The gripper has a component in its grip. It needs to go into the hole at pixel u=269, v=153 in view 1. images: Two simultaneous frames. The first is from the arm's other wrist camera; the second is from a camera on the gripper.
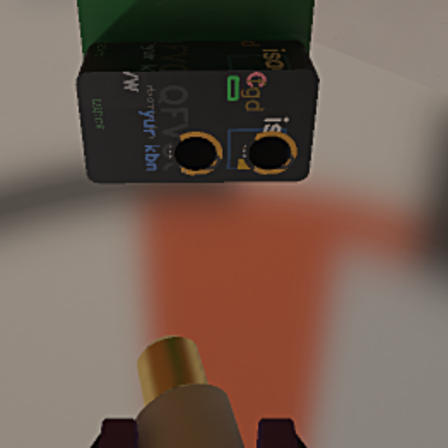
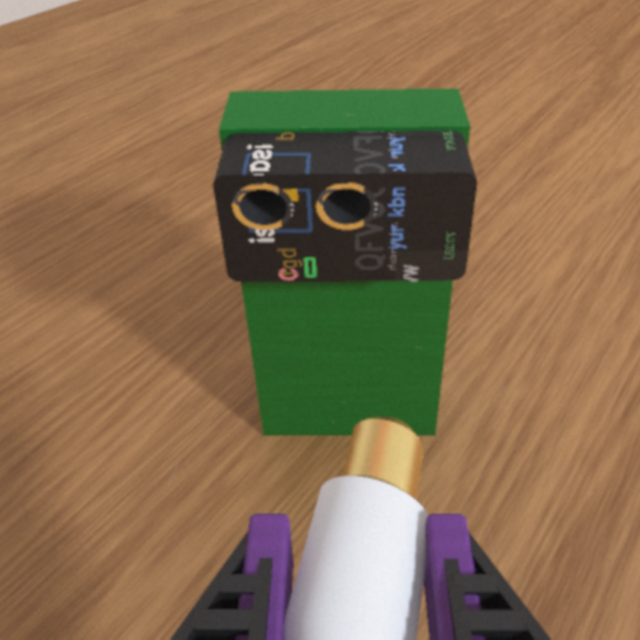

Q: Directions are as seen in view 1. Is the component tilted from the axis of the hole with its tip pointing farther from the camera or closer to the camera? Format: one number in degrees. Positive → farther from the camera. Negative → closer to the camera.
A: -2.0
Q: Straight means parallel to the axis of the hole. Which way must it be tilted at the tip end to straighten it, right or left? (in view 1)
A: right
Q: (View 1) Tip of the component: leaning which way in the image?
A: Left
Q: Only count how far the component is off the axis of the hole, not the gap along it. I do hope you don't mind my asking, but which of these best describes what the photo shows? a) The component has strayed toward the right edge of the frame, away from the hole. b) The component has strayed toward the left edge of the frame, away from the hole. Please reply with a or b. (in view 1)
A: b
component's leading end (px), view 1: x=165, y=349
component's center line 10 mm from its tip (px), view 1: x=176, y=396
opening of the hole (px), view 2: x=263, y=207
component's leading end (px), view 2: x=389, y=431
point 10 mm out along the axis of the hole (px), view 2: x=259, y=232
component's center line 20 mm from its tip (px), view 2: x=366, y=549
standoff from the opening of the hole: 65.1 mm
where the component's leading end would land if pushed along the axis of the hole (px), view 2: x=374, y=201
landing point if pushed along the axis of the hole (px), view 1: x=171, y=158
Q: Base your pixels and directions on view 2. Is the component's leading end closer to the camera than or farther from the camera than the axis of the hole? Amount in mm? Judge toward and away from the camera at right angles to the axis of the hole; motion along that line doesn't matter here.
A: 4.1 mm closer
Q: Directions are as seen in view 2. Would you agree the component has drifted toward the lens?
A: Yes
